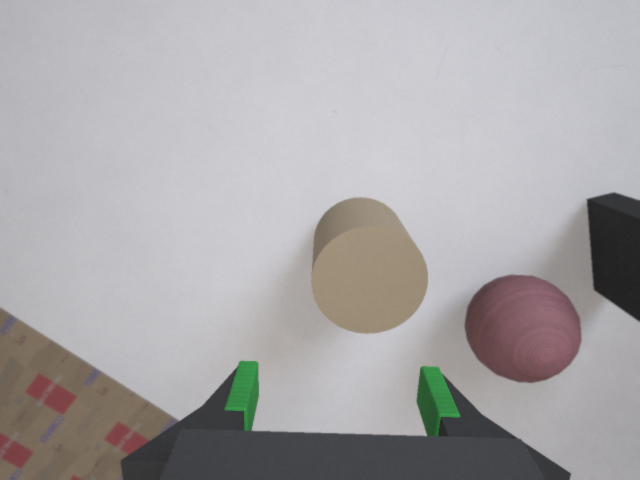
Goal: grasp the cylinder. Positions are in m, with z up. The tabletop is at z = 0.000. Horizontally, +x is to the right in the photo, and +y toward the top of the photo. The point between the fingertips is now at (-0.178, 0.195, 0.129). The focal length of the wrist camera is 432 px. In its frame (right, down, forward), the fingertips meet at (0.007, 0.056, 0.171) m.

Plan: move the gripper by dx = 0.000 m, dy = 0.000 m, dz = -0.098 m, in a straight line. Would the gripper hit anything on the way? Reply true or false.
true
